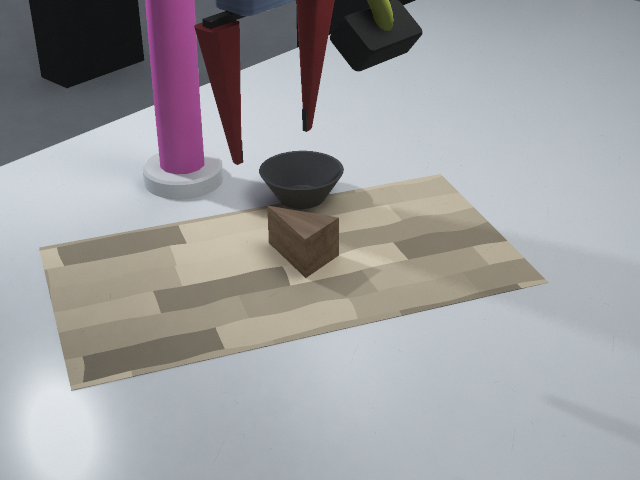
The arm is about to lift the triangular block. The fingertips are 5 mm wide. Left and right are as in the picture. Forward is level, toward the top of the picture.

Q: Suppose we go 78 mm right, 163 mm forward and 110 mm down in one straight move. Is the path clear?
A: Yes.
